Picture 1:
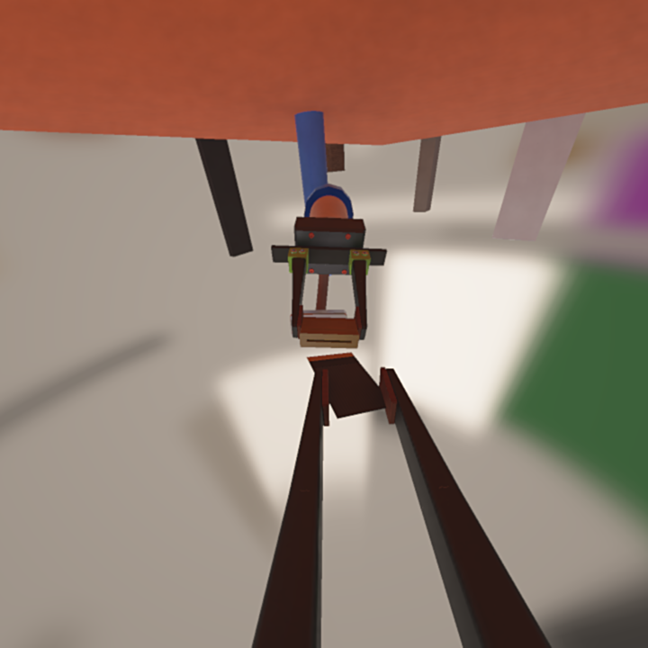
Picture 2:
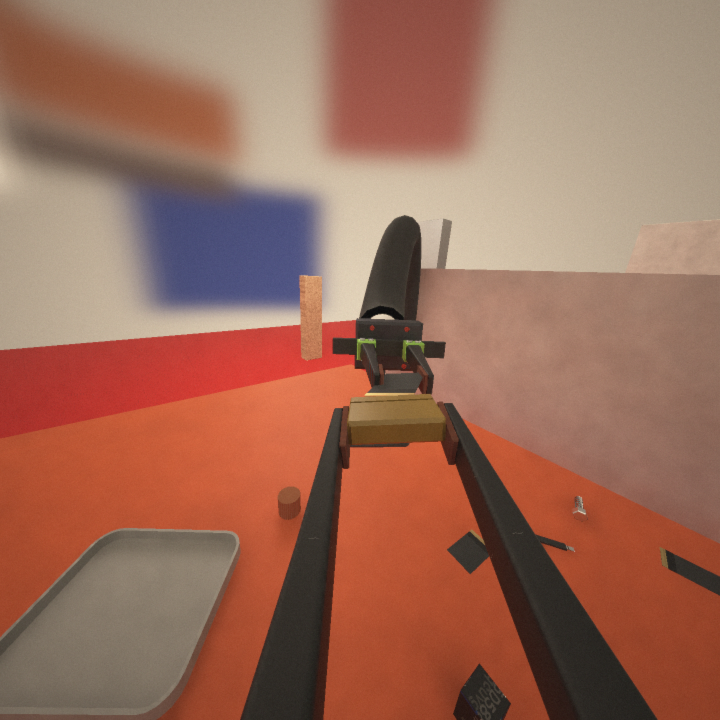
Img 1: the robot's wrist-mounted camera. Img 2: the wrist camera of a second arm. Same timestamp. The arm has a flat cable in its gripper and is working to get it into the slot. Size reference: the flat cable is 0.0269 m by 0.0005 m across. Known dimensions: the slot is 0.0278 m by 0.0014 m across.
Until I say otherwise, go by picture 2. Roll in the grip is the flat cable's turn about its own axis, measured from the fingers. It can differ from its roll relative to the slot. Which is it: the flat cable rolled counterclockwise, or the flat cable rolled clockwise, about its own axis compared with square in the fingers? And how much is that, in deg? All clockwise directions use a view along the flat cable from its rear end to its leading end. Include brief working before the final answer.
Across its leading end, its midline runs from (365, 395) to (412, 396)
Square in the fingers, that would run from (365, 391) to (412, 400)
So it's rolled about 11° clockwise
So: Clockwise, 11°

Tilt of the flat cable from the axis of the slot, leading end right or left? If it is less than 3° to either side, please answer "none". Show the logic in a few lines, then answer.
Leading end at (387, 396)
30 mm back along its center line: (400, 378)
If it were straight, that would be at (384, 377)
The difference has a component of 16.3 px right
At about 1.59 px/mm, that's 16.3 / 1.59 = 10.3 mm
Its rear end leans asin(10.3 / 30) = 20° that way, so its leading end points left
So: Left

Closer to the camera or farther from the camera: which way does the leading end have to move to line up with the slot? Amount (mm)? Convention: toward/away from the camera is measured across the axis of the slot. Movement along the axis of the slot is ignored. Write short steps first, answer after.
Leading end at (387, 396), slot at (390, 405)
Gap along the axis ≈ 17.2 mm
Pushed straight in, it lands at (390, 410)
Its miss has a component of 4.6 px farther from the camera
Scale that way ≈ 2.0 px/mm
Offset = 4.6 / 2.0 = 2.3 mm
So: Closer, 2.3 mm

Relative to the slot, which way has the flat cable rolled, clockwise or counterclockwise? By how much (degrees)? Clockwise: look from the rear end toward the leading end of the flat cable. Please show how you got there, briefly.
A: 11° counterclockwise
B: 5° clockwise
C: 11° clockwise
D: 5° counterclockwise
Across its leading end, its midline runs from (365, 395) to (412, 396)
Matched to the slot, that would run from (365, 393) to (412, 398)
So it's rolled about 5° clockwise
So: B
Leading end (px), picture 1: (329, 354)
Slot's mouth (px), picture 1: (329, 341)
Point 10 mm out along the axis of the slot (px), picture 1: (329, 350)
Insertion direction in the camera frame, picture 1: [0.01, -0.48, 0.88]
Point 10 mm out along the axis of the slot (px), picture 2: (388, 397)
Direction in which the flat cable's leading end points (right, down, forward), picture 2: [-0.37, 0.24, -0.90]
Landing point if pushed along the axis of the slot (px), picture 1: (329, 338)
